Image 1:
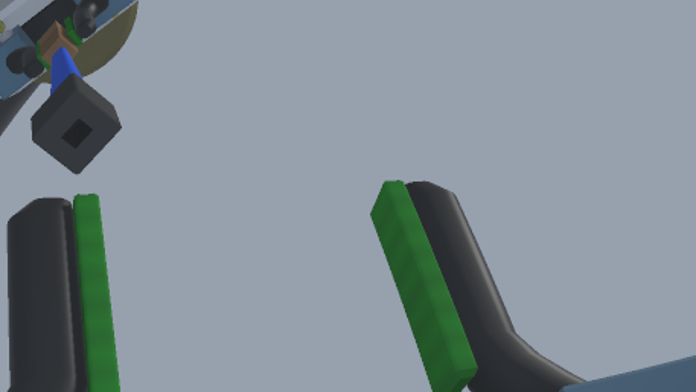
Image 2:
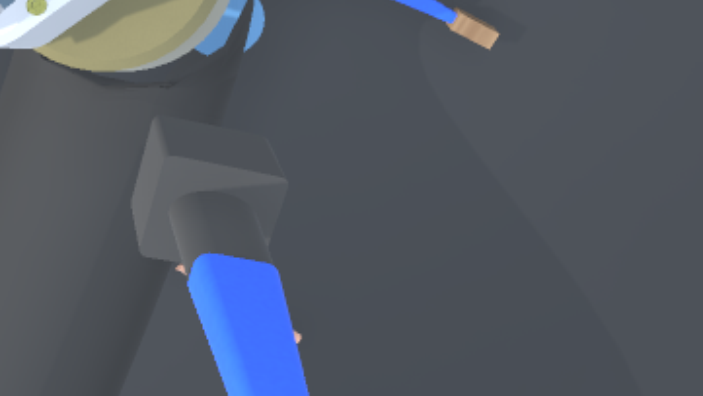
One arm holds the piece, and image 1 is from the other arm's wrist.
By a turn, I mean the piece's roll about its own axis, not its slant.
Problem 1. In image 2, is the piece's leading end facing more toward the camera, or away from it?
away
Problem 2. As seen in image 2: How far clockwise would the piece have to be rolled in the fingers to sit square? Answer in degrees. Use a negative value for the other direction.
-11
